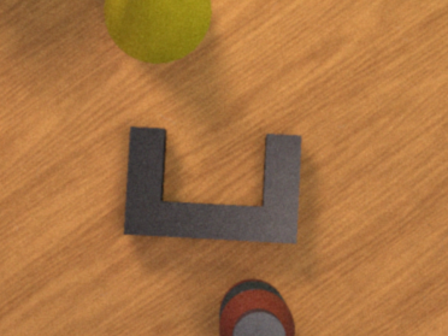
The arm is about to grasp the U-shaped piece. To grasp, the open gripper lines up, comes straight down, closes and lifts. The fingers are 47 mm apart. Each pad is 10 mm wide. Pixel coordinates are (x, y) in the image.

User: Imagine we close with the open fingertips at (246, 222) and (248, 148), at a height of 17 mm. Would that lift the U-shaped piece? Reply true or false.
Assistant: false
